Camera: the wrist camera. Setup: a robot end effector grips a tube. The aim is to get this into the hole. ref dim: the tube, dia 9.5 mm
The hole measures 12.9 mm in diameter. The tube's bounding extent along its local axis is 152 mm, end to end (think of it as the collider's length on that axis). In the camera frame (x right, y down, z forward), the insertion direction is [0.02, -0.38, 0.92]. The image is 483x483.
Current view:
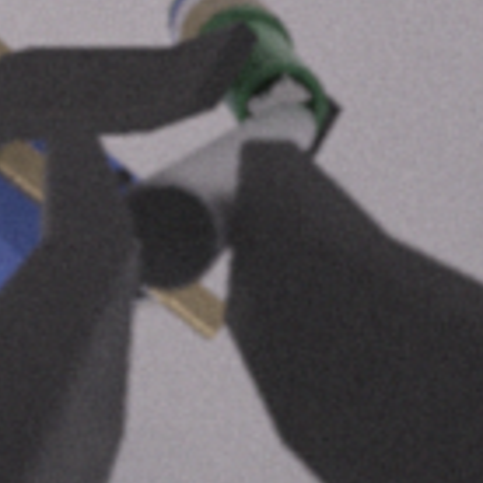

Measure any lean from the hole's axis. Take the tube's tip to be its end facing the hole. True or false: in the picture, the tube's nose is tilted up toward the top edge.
False
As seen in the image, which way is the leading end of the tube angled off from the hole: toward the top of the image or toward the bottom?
bottom
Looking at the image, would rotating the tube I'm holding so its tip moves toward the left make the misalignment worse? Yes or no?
No
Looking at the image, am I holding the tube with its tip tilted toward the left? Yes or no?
No
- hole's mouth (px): (281,106)
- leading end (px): (286,129)
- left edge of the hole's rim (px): (245,106)
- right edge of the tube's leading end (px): (315,130)
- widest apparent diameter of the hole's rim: 75 px
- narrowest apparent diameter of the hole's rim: 67 px
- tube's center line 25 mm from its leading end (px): (276,138)
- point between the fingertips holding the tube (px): (164,234)
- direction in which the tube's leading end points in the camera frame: [0.31, -0.15, 0.94]
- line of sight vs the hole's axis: 20°
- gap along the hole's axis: 13.4 mm
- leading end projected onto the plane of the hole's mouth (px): (270,107)
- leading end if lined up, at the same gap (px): (298,128)
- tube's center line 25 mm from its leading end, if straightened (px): (320,176)
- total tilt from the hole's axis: 21°
